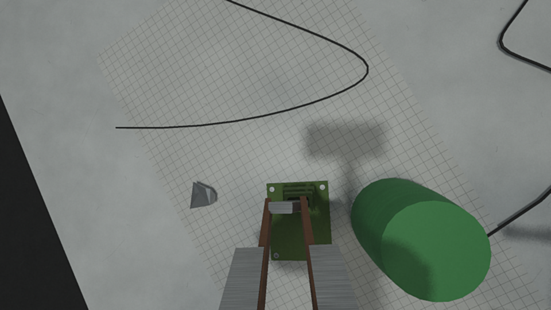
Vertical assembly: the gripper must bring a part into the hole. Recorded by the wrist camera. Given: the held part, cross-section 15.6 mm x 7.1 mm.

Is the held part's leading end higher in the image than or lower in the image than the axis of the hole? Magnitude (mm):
lower, 0.9 mm

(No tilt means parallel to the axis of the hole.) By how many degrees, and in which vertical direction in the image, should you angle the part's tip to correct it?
9° up

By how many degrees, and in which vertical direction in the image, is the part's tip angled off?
9° down

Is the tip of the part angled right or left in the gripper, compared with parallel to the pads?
right

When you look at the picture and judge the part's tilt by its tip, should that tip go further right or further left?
The tip should go further left.

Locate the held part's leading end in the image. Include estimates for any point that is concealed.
(298, 204)

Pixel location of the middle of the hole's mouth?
(298, 202)

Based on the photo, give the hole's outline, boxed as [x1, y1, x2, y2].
[287, 196, 309, 208]

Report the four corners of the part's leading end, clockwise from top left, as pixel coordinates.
(289, 200), (308, 199), (308, 208), (289, 209)

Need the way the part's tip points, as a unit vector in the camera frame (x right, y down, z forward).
[0.31, 0.16, 0.94]

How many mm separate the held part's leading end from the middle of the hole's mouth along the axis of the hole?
Can't tell exactly from nearly end-on: roughly 0 to 14 mm. A side view would settle it.

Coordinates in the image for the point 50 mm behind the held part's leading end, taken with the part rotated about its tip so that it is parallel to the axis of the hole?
(294, 221)

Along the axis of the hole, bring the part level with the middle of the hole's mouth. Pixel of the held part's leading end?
(298, 203)
